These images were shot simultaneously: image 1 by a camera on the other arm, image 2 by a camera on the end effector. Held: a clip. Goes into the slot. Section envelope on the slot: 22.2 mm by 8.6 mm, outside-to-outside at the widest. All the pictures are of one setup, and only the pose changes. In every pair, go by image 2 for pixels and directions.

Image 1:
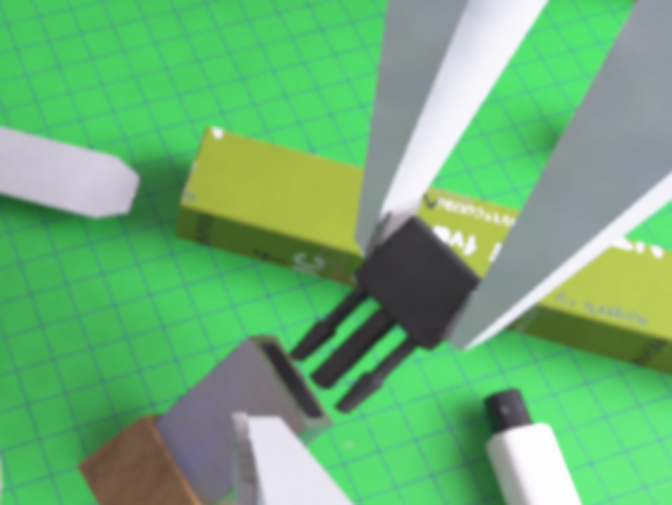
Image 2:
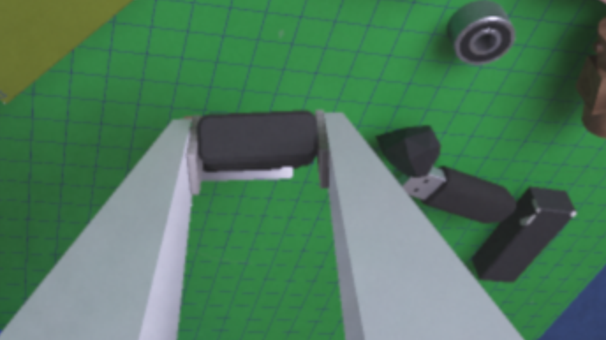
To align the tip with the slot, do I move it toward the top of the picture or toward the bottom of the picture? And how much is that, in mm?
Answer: 0.1 mm down
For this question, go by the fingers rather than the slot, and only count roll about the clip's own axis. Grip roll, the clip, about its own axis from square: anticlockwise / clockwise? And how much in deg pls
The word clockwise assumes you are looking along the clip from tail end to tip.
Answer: 0 degrees
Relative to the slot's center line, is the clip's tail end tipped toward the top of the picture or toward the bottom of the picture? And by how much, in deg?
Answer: 12 degrees up
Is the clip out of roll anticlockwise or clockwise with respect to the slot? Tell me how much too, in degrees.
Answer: 1 degree anticlockwise
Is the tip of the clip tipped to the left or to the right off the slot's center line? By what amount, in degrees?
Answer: 8 degrees right
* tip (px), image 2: [263, 156]
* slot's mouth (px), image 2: [242, 155]
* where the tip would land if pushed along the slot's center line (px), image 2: [261, 154]

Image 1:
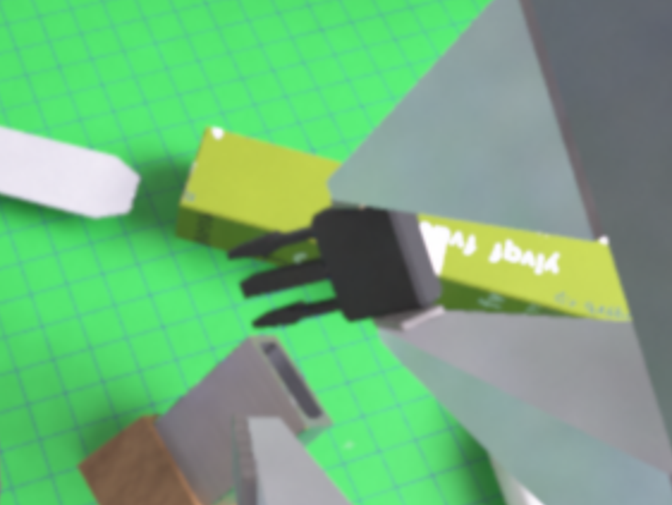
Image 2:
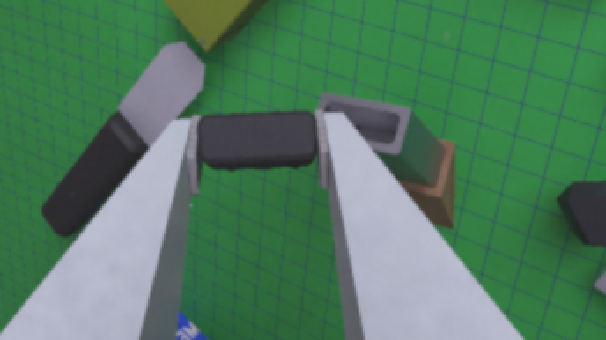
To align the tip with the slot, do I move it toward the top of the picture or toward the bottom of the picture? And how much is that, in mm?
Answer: 9.7 mm up
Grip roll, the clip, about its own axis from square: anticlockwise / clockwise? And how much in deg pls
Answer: 0 degrees
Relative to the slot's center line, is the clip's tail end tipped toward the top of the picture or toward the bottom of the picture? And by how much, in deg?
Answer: 12 degrees down
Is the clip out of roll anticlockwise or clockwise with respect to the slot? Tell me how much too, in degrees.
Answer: 20 degrees anticlockwise
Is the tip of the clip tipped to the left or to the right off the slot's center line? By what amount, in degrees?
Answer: 25 degrees left
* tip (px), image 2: [263, 156]
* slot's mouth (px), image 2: [358, 122]
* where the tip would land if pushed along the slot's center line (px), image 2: [283, 168]

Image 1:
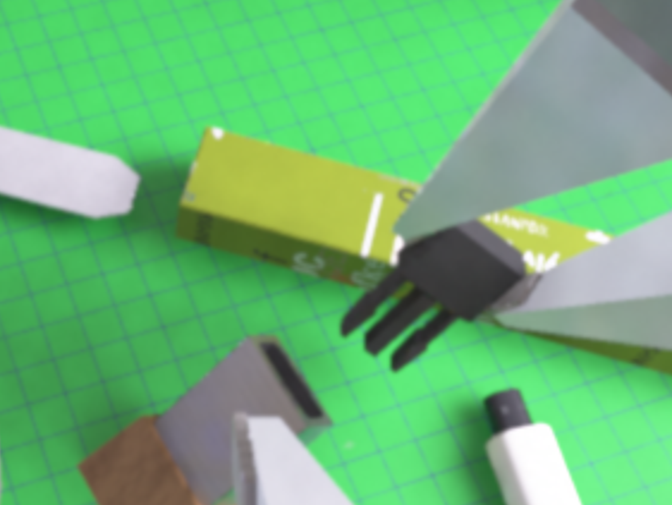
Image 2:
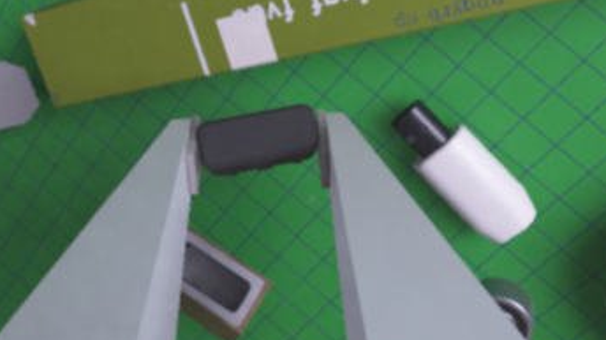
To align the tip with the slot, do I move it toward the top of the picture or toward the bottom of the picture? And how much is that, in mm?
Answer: 29.4 mm down
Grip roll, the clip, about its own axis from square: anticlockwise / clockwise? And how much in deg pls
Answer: 8 degrees anticlockwise
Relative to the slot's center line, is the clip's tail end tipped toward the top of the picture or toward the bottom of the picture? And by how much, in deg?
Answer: 5 degrees down
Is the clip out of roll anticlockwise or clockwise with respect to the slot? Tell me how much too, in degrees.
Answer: 43 degrees anticlockwise
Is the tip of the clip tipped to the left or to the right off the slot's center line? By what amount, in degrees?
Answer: 3 degrees right
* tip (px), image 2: [263, 156]
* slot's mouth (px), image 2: [208, 275]
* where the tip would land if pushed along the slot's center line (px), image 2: [262, 161]

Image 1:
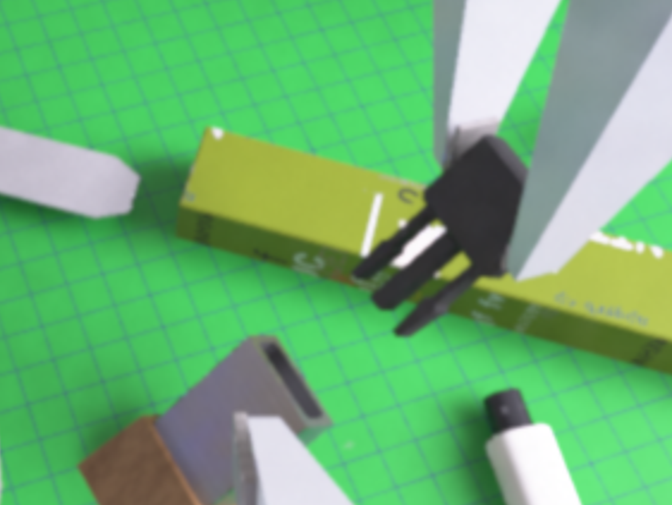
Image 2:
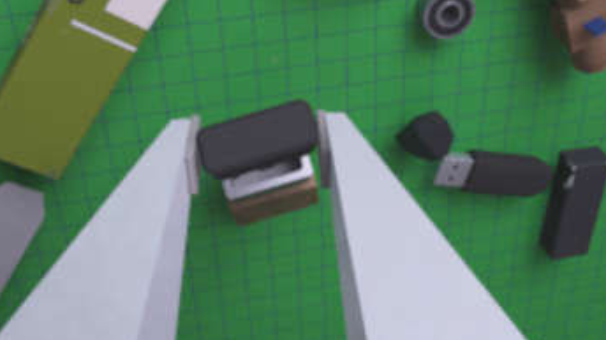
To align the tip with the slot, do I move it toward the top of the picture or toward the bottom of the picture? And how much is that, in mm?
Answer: 0.2 mm down
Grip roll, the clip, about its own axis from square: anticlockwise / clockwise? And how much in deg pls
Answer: 14 degrees anticlockwise
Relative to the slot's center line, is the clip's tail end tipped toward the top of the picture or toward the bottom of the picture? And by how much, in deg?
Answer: 0 degrees
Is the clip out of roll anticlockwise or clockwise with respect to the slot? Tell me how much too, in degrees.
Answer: 0 degrees
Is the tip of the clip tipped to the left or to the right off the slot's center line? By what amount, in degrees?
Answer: 0 degrees
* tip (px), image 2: [263, 156]
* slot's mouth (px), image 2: [264, 166]
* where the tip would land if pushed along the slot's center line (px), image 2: [266, 165]

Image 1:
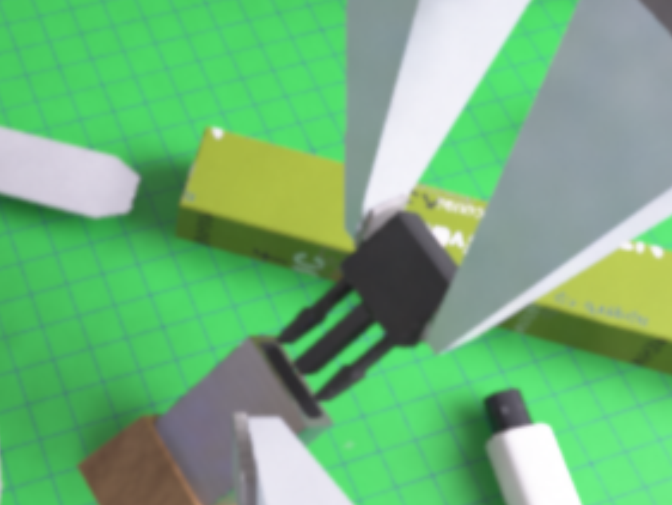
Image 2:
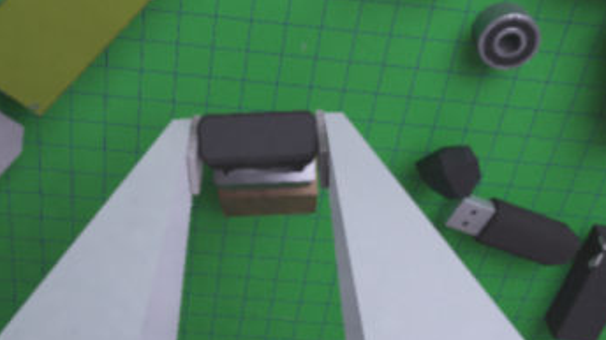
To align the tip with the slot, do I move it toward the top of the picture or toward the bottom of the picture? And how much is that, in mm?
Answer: 0.0 mm
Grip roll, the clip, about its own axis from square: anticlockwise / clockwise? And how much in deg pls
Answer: 0 degrees
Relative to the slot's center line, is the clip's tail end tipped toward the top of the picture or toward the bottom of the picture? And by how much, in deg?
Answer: 0 degrees
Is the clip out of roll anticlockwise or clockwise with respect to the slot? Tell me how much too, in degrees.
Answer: 0 degrees
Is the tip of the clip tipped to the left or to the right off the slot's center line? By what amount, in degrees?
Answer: 0 degrees
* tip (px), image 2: [263, 156]
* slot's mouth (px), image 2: [263, 157]
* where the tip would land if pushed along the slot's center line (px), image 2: [263, 157]
